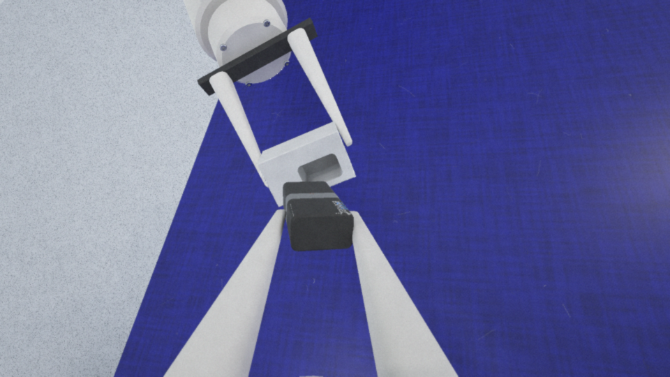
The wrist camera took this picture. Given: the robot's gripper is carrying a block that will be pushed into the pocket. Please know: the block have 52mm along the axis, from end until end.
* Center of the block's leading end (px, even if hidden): (305, 194)
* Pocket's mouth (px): (320, 171)
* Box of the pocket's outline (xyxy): [295, 152, 344, 190]
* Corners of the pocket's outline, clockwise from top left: (295, 167), (334, 152), (344, 174), (306, 190)
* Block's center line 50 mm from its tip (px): (321, 230)
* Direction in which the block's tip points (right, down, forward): [-0.17, -0.23, 0.96]
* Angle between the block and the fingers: 10°
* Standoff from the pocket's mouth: 22 mm
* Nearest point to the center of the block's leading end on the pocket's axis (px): (321, 185)
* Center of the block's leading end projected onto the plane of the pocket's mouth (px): (305, 179)

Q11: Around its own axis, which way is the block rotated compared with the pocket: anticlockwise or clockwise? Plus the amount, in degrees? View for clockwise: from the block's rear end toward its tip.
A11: Clockwise, 24°

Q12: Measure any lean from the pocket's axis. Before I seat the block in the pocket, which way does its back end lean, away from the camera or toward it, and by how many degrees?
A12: Toward the camera, by 8 degrees.

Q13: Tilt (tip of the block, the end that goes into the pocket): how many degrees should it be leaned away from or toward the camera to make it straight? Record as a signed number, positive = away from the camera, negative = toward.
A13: -8°

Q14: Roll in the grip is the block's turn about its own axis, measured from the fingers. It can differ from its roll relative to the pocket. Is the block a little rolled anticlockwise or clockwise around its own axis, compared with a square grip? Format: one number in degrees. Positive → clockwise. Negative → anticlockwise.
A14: -1

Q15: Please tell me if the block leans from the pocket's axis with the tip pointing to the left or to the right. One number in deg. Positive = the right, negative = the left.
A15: -8

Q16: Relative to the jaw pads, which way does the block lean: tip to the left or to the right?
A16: Left

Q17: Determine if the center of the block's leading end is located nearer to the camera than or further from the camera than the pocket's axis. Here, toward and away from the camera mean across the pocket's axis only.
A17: Further

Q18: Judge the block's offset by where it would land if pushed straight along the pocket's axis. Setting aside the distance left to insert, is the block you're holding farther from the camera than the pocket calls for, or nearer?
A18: Farther
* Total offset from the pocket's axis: 9 mm
